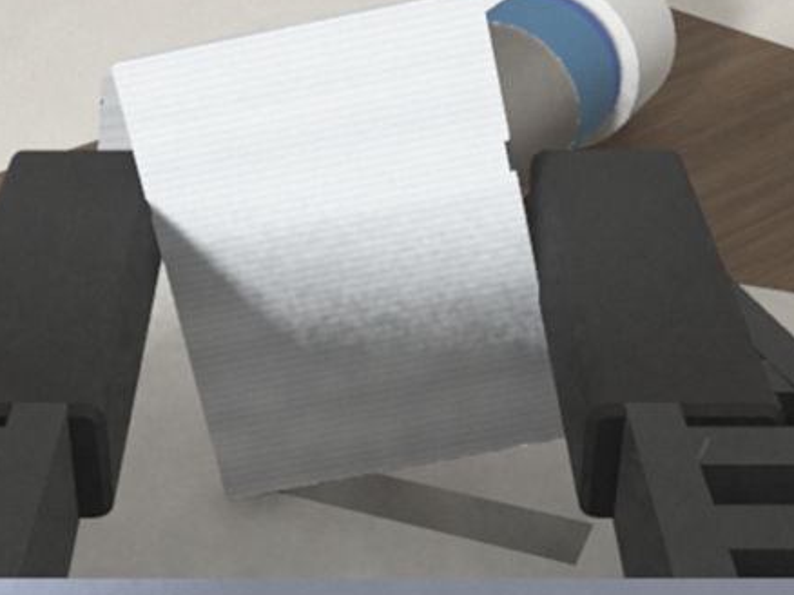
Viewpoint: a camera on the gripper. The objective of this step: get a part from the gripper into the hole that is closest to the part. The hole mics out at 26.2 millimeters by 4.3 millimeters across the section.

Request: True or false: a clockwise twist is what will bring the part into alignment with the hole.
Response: True
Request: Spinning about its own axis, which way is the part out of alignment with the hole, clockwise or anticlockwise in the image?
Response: It's out anticlockwise.
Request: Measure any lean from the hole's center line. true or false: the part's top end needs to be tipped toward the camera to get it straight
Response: true
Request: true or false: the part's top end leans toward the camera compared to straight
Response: false
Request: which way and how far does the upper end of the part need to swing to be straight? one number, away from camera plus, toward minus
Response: -8.3°
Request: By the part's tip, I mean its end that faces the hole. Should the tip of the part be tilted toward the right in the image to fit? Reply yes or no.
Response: no
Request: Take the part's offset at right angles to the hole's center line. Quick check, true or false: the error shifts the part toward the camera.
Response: False
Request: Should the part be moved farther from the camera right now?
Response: No
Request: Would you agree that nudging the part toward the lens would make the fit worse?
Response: No
